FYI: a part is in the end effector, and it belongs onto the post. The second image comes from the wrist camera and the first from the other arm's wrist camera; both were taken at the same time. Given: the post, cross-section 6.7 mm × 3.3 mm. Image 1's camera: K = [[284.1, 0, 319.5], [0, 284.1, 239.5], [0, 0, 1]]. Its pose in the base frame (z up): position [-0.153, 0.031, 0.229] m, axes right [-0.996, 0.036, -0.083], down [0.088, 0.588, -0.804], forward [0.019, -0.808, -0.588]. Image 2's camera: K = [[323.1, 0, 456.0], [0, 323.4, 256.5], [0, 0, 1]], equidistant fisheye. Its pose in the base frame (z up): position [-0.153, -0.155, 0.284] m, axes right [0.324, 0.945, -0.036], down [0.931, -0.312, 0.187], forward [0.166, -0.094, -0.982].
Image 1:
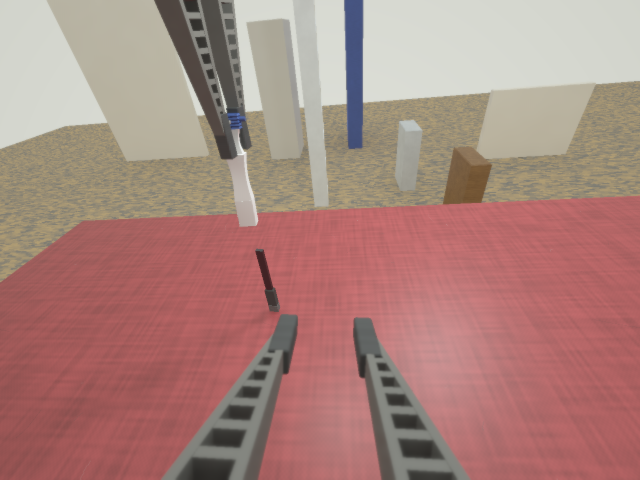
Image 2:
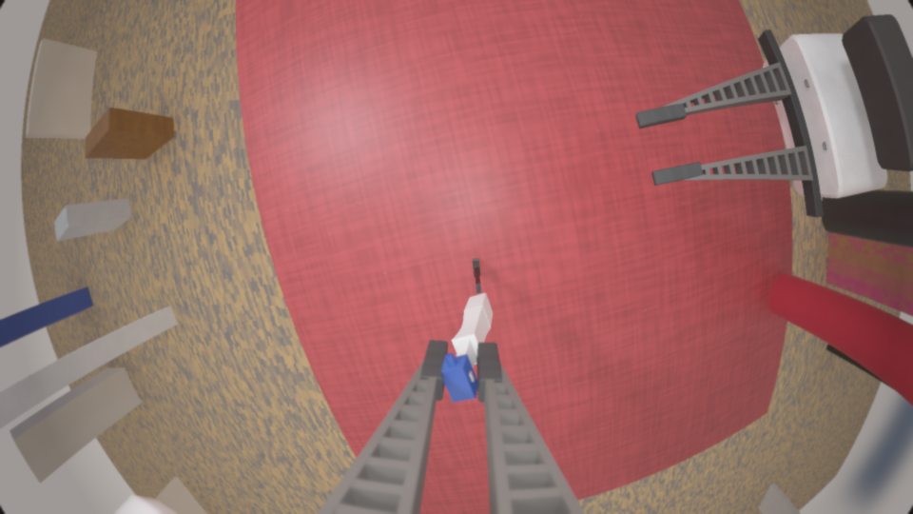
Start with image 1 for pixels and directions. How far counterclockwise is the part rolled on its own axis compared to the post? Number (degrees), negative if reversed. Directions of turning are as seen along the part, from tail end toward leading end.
13
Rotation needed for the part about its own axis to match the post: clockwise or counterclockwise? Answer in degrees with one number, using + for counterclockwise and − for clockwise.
-13
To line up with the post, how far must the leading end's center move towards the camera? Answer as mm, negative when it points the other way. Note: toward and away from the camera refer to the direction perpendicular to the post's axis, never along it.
0.9
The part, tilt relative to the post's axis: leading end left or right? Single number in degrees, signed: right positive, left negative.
-4
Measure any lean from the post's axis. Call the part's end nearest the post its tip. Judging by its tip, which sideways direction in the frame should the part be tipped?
Right
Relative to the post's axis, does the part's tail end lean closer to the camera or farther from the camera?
farther
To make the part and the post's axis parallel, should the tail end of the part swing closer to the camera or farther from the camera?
closer
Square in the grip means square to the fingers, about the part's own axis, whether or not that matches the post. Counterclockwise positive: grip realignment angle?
-21°
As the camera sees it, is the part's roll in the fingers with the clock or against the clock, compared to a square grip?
against the clock
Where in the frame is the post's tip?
(259, 250)
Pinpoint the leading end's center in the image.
(249, 223)
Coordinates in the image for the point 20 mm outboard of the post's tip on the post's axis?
(254, 231)
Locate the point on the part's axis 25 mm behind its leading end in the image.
(243, 194)
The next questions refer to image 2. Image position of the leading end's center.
(481, 305)
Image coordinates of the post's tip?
(478, 288)
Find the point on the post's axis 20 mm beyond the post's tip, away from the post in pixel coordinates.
(479, 297)
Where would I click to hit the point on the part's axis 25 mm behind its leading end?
(476, 322)
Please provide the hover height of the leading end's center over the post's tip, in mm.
27.6
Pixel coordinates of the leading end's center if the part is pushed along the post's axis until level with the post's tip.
(479, 291)
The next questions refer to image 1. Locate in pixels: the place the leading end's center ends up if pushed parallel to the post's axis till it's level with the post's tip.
(256, 250)
